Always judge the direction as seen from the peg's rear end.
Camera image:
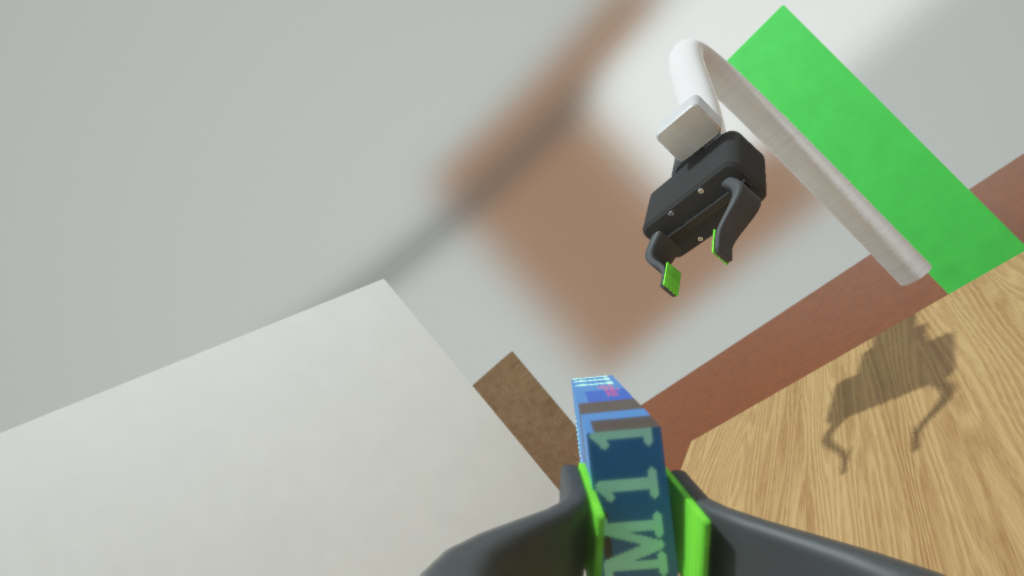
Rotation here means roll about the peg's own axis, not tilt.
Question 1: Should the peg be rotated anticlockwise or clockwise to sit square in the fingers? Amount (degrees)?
Clockwise, 9 degrees
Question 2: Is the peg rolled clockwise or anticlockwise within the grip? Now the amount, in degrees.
Anticlockwise, 9 degrees
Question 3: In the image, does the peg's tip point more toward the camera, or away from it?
Away
